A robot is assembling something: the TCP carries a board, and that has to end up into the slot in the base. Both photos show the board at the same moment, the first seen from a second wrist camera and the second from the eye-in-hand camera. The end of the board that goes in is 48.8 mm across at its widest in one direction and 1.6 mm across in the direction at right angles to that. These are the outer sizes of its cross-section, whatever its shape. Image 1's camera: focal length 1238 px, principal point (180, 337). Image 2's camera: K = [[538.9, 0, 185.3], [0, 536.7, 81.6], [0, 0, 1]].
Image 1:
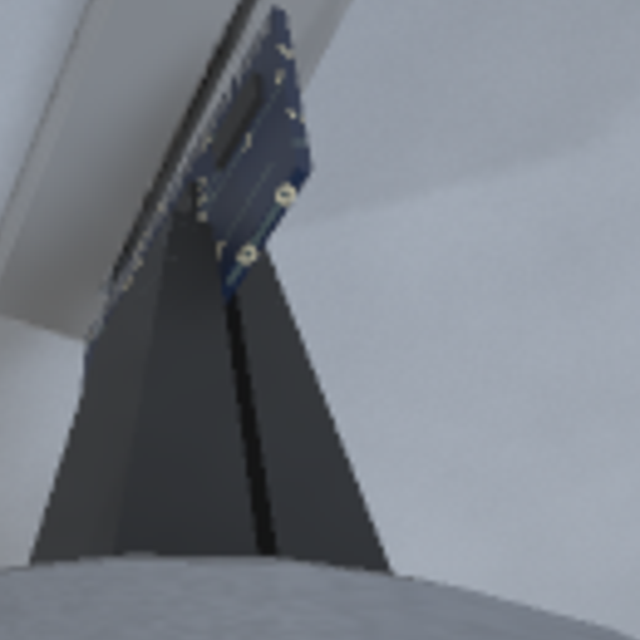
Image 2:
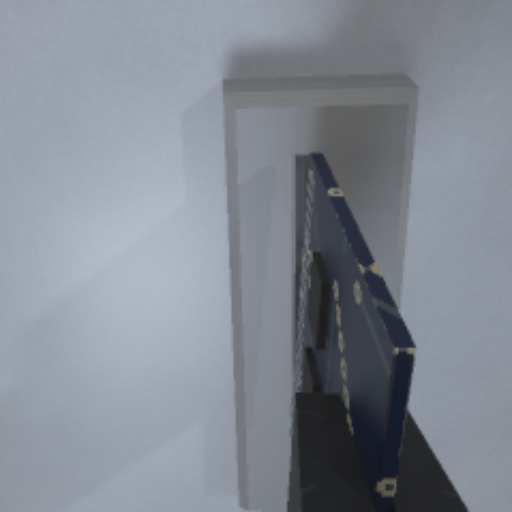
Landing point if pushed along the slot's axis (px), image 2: (299, 279)
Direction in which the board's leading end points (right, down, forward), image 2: [0.04, -0.30, 0.95]
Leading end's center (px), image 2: (304, 305)
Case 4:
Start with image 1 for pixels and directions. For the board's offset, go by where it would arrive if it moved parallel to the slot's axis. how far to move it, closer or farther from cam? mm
closer, 3.2 mm
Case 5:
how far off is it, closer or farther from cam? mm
farther, 3.2 mm
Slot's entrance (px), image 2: (301, 297)
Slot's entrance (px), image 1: (184, 139)
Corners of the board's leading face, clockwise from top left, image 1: (270, 8), (283, 15), (99, 336), (88, 331)
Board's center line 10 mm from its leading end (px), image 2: (318, 360)
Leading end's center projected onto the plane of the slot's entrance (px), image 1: (175, 164)
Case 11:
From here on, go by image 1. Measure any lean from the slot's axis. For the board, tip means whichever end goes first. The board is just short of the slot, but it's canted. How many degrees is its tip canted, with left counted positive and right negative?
-3°
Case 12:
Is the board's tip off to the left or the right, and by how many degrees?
The right, 3°
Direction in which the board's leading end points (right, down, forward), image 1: [0.00, -0.61, 0.79]
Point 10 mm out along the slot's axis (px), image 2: (310, 348)
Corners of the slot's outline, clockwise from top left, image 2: (296, 158), (310, 157), (305, 413), (294, 413)
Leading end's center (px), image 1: (177, 187)
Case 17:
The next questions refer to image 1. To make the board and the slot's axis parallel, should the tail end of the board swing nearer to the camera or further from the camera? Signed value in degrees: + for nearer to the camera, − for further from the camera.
0
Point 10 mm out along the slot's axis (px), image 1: (188, 181)
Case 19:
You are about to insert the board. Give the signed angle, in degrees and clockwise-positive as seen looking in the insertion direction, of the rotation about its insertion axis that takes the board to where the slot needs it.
-3°
